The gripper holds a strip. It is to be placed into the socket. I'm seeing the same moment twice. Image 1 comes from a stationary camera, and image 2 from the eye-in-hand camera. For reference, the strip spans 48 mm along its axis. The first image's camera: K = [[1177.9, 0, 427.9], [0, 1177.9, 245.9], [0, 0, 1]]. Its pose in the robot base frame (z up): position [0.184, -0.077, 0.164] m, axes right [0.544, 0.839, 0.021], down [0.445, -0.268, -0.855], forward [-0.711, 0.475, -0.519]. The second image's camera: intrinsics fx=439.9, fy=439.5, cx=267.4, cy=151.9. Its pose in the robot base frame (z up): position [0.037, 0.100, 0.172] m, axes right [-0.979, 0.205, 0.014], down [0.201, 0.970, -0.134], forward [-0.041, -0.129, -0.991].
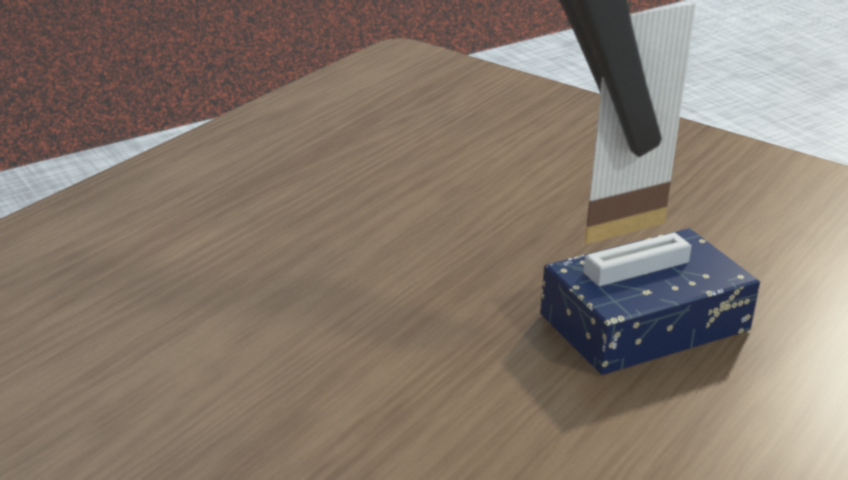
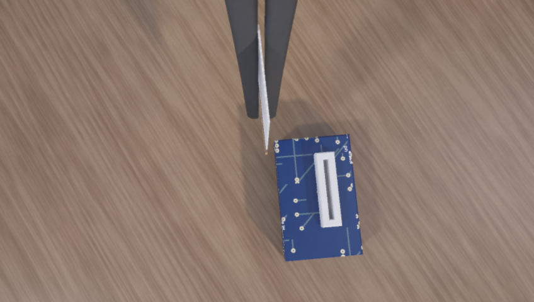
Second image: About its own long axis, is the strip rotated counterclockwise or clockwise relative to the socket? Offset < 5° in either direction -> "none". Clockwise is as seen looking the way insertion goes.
none
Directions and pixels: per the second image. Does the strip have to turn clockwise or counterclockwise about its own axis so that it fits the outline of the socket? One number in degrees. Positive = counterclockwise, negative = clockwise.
-1
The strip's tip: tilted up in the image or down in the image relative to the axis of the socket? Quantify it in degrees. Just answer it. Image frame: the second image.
0°
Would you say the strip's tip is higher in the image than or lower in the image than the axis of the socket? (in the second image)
Higher
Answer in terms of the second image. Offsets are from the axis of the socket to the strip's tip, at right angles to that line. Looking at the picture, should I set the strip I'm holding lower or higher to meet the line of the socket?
lower
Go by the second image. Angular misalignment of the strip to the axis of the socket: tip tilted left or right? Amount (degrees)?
0°
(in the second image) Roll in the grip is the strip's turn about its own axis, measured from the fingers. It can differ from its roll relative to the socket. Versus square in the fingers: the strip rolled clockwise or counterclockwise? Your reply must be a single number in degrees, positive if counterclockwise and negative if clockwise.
+6
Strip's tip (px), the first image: (625, 232)
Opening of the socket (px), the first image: (638, 249)
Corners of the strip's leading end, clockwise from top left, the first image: (585, 242), (662, 222), (663, 223), (587, 244)
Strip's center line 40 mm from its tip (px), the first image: (648, 51)
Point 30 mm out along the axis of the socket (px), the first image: (654, 134)
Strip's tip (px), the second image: (262, 122)
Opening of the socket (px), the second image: (328, 188)
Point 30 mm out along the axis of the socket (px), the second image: (344, 183)
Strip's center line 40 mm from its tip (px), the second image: (263, 84)
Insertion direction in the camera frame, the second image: [-0.01, 0.13, 0.99]
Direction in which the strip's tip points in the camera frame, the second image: [-0.01, 0.13, 0.99]
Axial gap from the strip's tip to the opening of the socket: 20.9 mm
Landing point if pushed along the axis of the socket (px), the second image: (262, 134)
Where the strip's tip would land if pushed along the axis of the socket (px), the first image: (614, 316)
